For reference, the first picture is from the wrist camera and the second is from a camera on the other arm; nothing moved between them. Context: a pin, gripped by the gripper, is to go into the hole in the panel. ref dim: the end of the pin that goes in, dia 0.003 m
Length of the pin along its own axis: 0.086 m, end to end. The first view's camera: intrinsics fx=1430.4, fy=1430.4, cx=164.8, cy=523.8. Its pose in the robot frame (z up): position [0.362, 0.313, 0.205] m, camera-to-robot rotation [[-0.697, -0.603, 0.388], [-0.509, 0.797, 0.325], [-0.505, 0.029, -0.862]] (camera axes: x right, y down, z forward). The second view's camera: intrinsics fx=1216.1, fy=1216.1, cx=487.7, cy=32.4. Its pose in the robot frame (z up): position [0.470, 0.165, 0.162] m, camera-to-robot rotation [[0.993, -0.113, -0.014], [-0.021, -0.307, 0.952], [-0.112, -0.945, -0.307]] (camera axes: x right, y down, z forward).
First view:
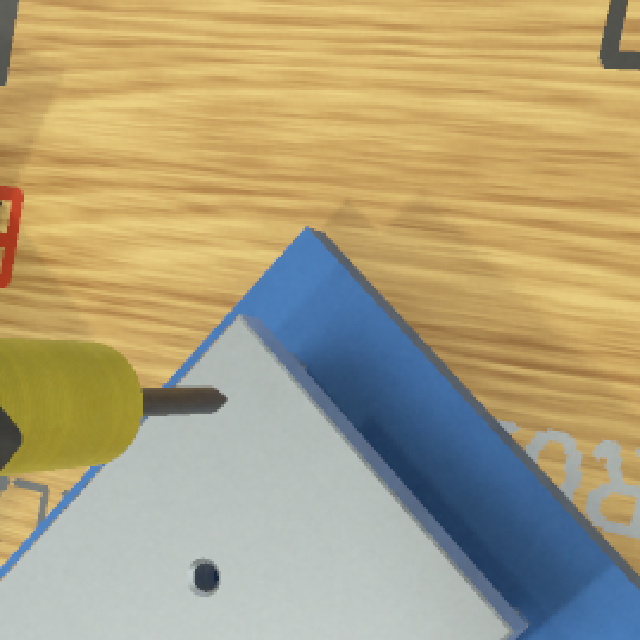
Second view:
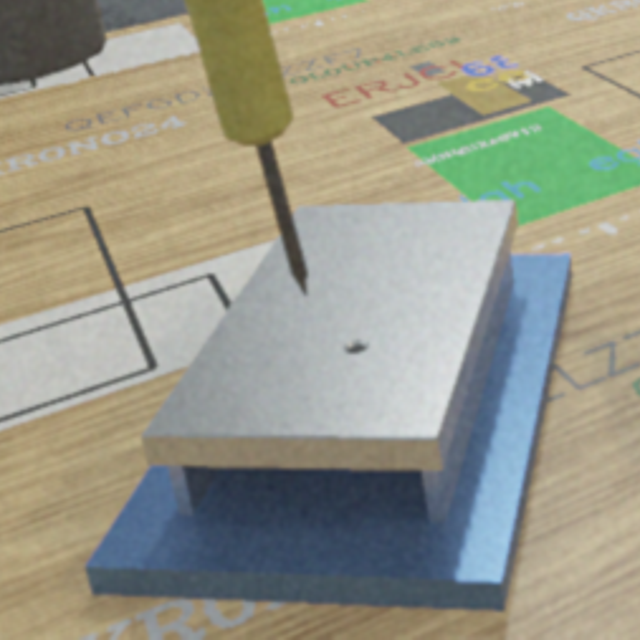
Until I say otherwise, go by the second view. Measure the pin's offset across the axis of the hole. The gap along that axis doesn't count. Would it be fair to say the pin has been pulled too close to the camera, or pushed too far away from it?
pulled

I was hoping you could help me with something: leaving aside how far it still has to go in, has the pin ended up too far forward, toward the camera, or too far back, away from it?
forward

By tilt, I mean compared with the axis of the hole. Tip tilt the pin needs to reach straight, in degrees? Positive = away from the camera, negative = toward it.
+2°

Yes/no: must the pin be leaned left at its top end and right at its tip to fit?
no

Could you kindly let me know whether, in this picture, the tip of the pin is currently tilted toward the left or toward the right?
The tip is tilted toward the right.
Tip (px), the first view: [226, 399]
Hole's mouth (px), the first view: [203, 577]
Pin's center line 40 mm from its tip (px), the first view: [46, 405]
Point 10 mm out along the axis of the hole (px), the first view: [167, 582]
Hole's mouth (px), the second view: [356, 346]
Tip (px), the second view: [306, 295]
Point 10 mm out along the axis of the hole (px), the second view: [349, 303]
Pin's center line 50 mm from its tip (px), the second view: [230, 25]
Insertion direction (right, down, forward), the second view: [0.11, 0.95, 0.31]
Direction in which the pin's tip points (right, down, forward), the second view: [0.20, 0.94, 0.29]
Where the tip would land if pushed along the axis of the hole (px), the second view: [332, 440]
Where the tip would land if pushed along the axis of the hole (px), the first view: [330, 409]
